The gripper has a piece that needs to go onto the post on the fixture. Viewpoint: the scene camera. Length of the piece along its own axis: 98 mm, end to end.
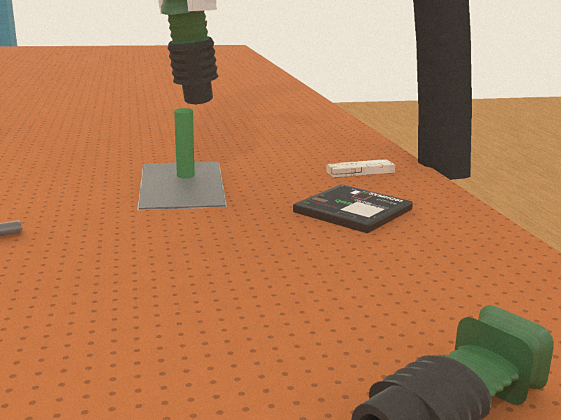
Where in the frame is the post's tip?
[183, 110]
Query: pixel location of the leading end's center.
[198, 98]
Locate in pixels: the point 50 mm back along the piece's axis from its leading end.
[190, 42]
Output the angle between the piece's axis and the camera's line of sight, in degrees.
65.9°
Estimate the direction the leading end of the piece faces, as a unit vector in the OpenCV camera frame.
[0.07, 0.82, 0.56]
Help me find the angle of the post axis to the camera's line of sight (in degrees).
74.1°
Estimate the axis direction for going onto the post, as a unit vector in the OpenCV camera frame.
[-0.03, 0.91, 0.41]
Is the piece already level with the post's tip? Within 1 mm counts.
no
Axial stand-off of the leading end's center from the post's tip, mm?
8.6 mm
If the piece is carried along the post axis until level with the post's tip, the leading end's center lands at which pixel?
[198, 107]
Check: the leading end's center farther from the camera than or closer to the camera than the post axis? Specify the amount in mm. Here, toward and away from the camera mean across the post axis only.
Hard to tell from this view: somewhere between 1.0 mm farther and 15.0 mm farther. I'd look again from closer, or from another side.
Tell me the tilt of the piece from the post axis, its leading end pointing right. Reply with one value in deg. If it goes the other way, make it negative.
+6.5
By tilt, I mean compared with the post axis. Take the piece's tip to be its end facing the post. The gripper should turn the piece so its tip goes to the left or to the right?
So the tip goes to the left.
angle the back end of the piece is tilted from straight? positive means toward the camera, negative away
+9.2°
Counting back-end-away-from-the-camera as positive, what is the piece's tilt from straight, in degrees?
-9.2 degrees
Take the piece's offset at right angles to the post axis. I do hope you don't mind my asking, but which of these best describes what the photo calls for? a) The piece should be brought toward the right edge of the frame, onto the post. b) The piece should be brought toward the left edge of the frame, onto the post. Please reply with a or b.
b
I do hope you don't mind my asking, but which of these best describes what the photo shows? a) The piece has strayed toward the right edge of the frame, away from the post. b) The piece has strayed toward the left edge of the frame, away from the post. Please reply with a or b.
a
